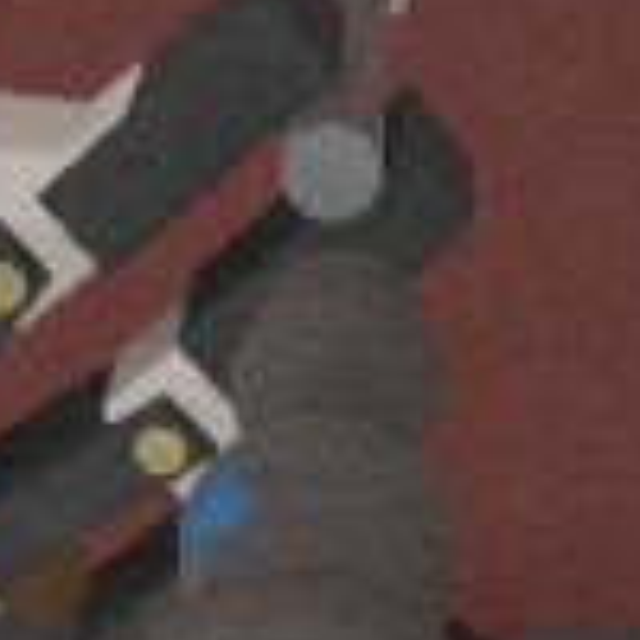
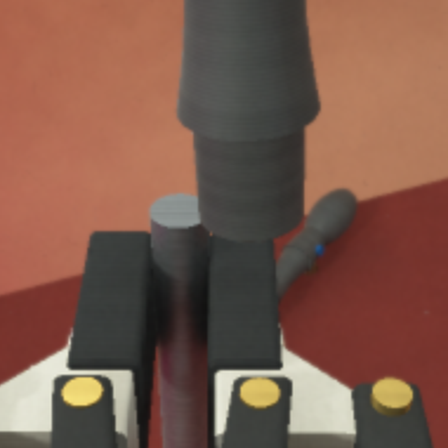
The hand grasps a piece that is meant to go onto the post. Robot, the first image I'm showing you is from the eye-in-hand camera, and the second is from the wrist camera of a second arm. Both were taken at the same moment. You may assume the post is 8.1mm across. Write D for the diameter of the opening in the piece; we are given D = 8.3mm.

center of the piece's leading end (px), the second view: (251, 214)
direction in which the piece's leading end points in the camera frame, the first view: [0.04, -0.49, 0.87]
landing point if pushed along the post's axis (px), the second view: (250, 240)
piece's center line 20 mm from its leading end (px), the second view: (246, 62)

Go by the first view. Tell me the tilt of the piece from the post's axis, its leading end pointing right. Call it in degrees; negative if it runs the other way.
0

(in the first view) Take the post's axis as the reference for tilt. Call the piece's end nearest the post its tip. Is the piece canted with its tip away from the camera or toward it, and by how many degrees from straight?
Tip away from the camera, 4°

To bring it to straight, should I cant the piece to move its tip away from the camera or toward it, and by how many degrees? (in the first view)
Tip toward the camera, 4°
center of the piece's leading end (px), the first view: (343, 327)
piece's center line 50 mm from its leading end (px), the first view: (315, 572)
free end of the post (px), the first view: (330, 173)
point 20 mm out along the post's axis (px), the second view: (175, 72)
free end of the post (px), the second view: (179, 210)
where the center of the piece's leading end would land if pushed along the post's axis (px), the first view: (345, 308)

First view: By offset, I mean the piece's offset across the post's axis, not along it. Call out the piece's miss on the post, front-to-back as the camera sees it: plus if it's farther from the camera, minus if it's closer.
+11.3 mm

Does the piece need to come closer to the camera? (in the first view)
Yes.
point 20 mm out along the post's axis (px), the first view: (320, 262)

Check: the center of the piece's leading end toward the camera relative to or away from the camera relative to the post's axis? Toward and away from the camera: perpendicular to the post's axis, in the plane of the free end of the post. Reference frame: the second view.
toward

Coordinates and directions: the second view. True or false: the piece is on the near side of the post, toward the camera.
True
